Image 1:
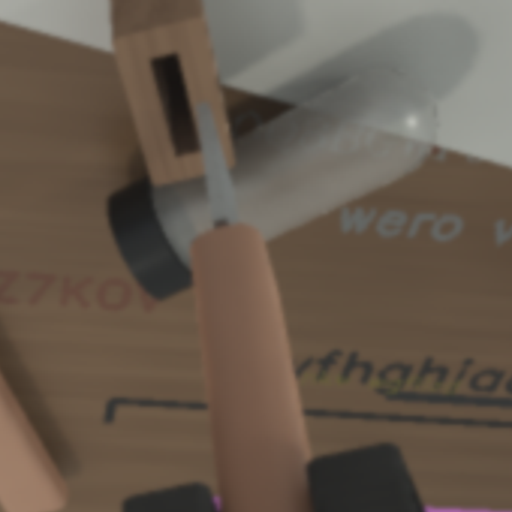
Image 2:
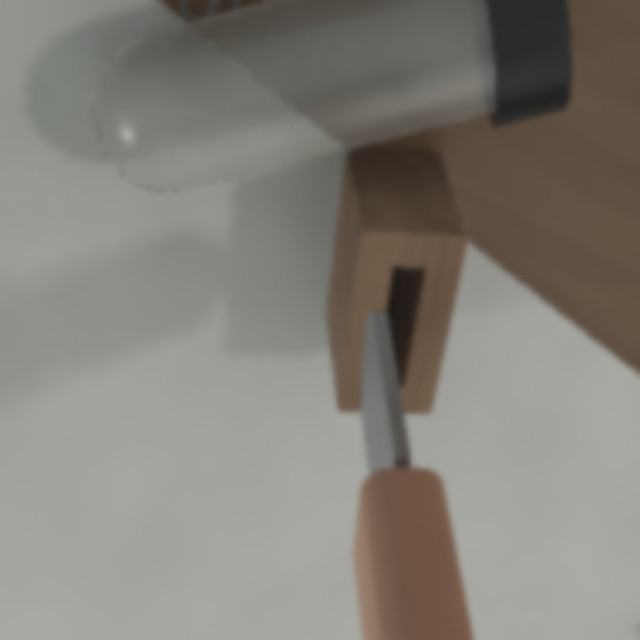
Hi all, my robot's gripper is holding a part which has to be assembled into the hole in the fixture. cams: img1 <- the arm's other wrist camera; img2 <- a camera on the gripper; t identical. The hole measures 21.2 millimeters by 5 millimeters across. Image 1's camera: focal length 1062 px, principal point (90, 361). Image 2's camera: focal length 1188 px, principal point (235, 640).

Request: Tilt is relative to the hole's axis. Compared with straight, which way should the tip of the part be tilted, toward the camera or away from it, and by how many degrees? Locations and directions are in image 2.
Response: Away from the camera, 2°

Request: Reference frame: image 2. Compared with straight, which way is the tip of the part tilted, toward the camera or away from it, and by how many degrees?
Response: Toward the camera, 2°

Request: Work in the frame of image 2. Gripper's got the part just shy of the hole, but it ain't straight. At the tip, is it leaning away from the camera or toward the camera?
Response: Toward

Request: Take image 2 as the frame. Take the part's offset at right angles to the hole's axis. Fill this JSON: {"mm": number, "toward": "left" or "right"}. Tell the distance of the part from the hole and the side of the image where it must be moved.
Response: {"mm": 4.6, "toward": "right"}

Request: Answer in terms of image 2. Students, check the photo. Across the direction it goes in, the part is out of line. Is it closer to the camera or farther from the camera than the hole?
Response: Closer
